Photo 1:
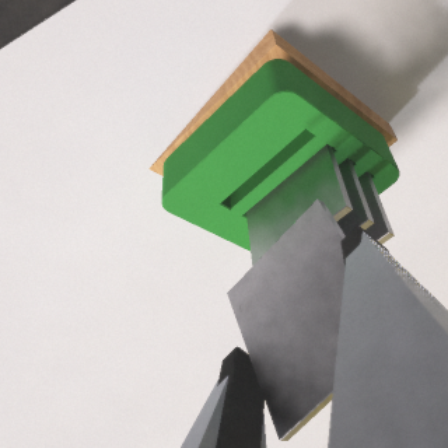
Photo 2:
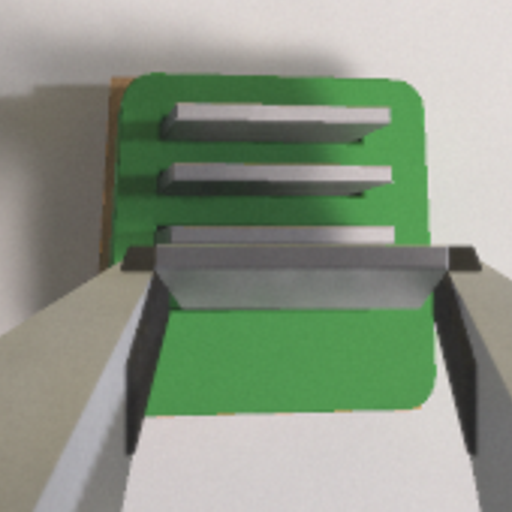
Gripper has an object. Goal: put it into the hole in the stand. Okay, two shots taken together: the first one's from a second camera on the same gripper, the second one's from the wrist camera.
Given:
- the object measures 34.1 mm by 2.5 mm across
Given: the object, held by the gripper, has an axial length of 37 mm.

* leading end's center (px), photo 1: (274, 247)
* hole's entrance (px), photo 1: (266, 171)
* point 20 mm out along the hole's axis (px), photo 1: (276, 225)
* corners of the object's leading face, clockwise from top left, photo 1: (317, 198), (323, 201), (233, 294), (226, 292)
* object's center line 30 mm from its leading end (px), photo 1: (326, 356)
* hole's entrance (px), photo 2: (261, 296)
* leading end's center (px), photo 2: (301, 299)
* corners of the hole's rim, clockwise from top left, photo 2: (153, 283), (365, 282), (366, 308), (152, 310)
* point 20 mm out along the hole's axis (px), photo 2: (281, 298)
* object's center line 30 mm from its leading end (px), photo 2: (301, 266)
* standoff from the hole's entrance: 26 mm
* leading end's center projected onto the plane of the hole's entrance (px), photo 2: (272, 296)
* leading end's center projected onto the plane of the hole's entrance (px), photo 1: (262, 175)
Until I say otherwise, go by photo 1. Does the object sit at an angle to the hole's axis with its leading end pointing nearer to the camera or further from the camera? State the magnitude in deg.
further, 1 degree
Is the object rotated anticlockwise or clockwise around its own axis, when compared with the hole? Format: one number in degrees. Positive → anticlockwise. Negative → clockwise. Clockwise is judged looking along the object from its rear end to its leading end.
-1
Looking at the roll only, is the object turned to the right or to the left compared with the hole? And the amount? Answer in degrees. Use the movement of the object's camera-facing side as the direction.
right, 1 degree
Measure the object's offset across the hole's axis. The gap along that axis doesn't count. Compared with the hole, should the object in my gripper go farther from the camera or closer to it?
It should go closer to the camera.
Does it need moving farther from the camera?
No.
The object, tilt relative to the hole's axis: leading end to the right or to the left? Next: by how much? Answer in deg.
left, 13 degrees
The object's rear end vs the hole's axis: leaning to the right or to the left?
right
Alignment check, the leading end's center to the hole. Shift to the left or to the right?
right
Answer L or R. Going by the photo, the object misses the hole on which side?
L
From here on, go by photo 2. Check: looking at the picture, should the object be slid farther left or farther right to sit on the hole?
Farther left
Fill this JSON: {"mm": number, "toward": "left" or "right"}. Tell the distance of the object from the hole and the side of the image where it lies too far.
{"mm": 2, "toward": "right"}
